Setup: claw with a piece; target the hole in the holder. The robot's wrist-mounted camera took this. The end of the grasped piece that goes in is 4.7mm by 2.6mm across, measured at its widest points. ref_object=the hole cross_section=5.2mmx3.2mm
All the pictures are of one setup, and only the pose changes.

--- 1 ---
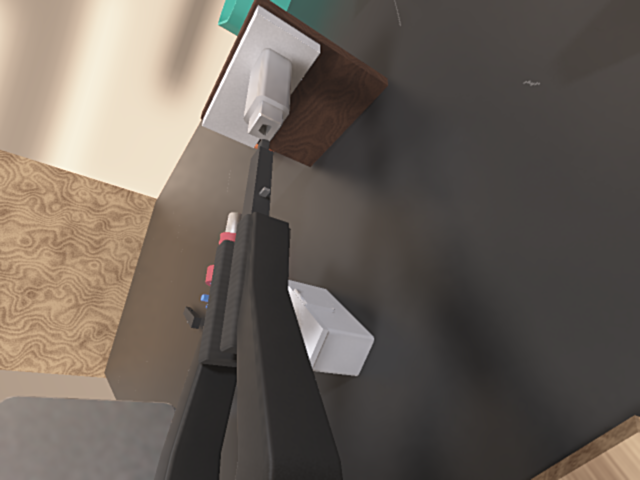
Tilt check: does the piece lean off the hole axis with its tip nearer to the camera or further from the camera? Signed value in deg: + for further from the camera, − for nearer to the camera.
-0.3
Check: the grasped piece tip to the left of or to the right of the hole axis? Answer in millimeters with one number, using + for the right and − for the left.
0.1
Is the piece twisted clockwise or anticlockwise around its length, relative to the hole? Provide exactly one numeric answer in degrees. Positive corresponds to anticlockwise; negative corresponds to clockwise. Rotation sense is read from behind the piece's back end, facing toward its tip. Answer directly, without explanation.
0.0
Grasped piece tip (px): [263, 142]
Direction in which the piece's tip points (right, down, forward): [0.00, -0.88, 0.48]

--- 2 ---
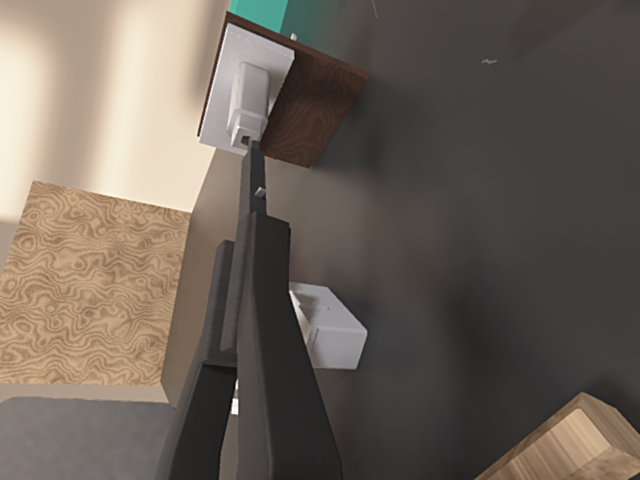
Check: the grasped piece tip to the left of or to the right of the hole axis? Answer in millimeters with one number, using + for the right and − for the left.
2.5
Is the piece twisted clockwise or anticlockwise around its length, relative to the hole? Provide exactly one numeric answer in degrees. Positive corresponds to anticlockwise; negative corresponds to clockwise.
-8.5
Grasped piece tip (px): [253, 143]
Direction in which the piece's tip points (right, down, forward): [-0.09, -0.87, 0.48]

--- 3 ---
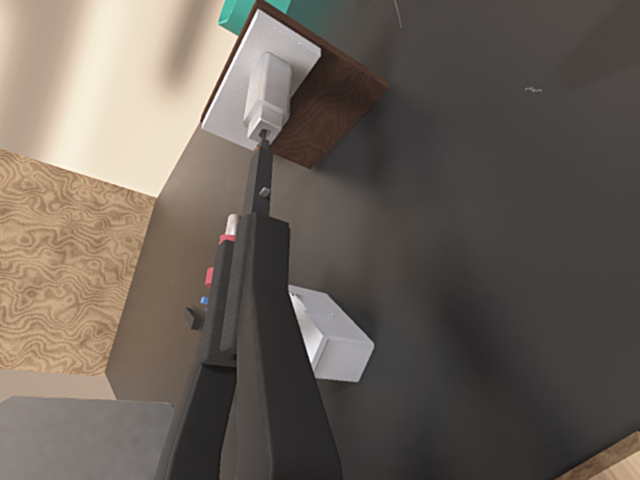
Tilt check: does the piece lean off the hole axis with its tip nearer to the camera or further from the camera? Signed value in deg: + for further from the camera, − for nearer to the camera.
0.0
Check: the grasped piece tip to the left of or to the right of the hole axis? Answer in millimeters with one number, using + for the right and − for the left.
0.0
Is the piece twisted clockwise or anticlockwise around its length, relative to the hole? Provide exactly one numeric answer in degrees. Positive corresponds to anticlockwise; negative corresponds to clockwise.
0.0
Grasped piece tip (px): [263, 142]
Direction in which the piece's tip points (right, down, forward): [0.00, -0.88, 0.48]

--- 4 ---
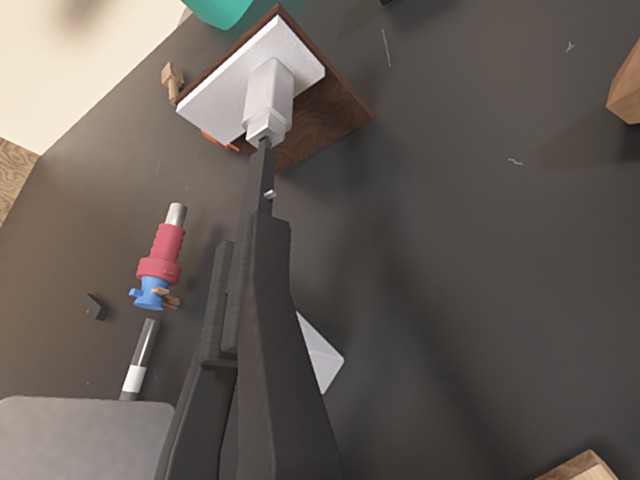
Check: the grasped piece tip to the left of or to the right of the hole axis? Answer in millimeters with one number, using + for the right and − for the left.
0.0
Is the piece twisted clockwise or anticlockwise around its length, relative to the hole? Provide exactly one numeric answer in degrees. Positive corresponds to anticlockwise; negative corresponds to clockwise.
0.0
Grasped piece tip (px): [264, 142]
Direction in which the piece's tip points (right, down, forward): [0.01, -0.88, 0.48]

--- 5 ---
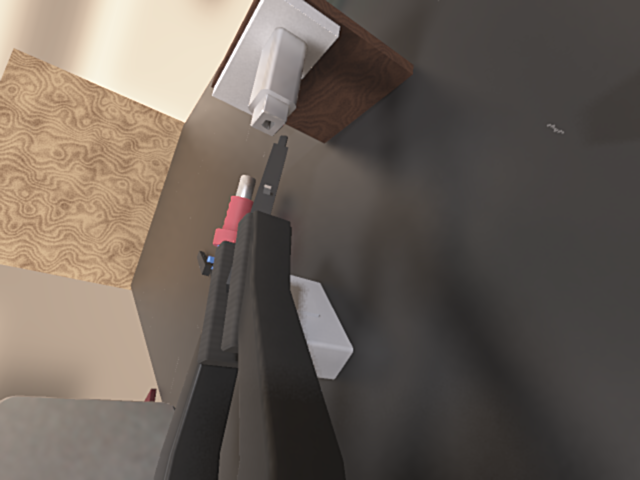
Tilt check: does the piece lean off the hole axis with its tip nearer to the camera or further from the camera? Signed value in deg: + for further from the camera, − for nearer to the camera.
6.9
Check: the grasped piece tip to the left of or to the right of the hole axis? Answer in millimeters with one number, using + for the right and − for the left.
5.8
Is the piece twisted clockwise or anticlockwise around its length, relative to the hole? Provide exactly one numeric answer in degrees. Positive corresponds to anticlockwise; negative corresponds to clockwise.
19.6
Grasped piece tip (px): [283, 138]
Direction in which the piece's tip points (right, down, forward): [0.17, -0.88, 0.44]

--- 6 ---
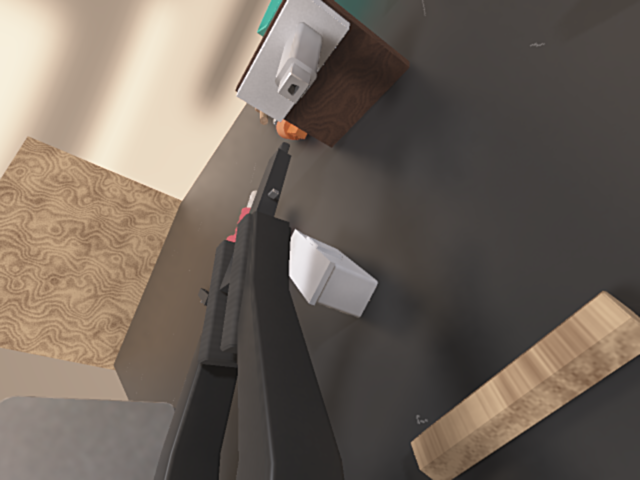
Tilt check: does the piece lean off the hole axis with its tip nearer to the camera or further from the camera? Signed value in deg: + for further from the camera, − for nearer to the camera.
-2.8
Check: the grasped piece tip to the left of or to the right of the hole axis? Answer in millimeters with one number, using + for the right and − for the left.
1.4
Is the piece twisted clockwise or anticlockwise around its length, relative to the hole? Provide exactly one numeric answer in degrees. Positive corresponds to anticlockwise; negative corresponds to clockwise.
0.0
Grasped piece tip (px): [284, 145]
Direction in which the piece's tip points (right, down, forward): [0.18, -0.84, 0.51]

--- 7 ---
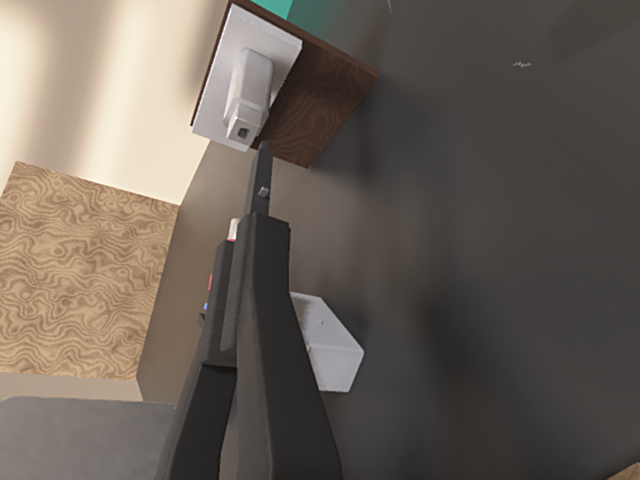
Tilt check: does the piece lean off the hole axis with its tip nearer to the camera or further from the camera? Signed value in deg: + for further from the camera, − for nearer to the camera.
0.6
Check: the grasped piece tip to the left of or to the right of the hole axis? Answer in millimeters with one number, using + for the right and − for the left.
7.1
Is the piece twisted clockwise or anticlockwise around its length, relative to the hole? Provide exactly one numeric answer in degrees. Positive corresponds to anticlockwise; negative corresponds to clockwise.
0.7
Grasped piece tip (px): [264, 143]
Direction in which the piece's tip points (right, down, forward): [0.01, -0.87, 0.49]

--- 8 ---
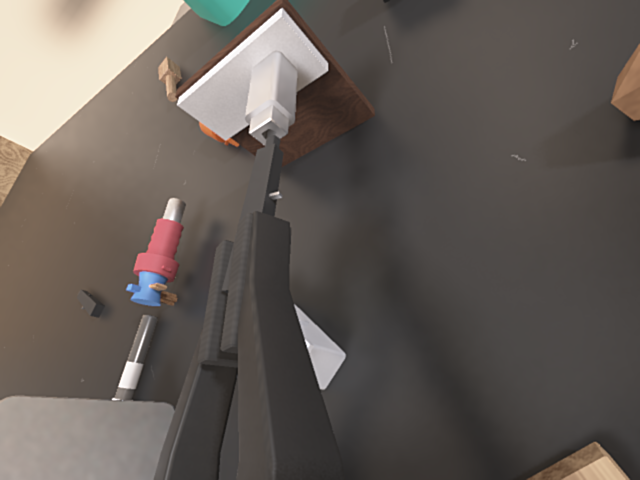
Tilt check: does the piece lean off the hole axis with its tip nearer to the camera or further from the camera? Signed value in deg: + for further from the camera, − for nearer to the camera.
-3.6
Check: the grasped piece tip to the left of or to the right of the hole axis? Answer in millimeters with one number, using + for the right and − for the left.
1.7
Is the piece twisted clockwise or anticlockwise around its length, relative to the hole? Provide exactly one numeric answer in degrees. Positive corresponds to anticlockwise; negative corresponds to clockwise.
-8.2
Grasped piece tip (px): [273, 137]
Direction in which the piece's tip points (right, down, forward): [0.09, -0.89, 0.44]
